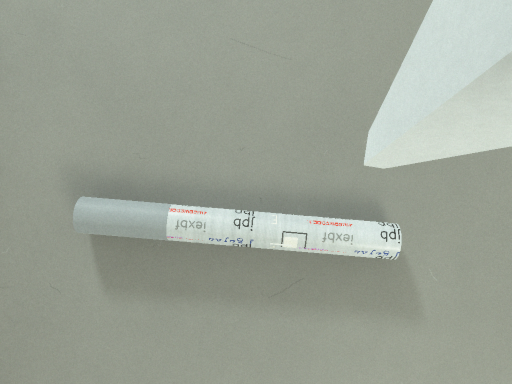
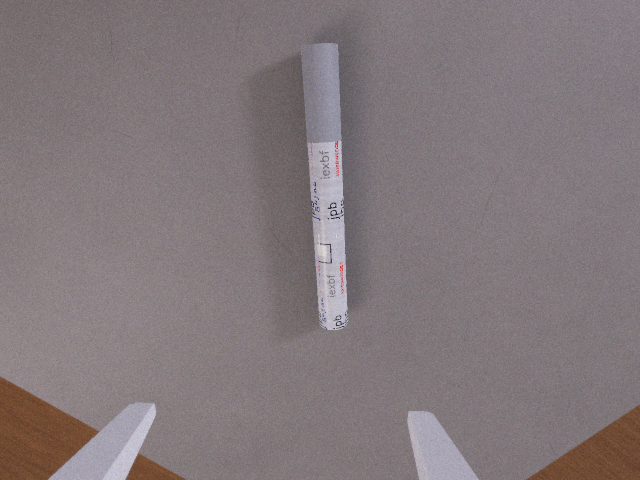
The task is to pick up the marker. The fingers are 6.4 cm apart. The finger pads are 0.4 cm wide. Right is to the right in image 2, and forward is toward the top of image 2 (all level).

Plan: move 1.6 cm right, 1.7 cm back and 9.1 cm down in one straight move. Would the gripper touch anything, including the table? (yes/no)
no
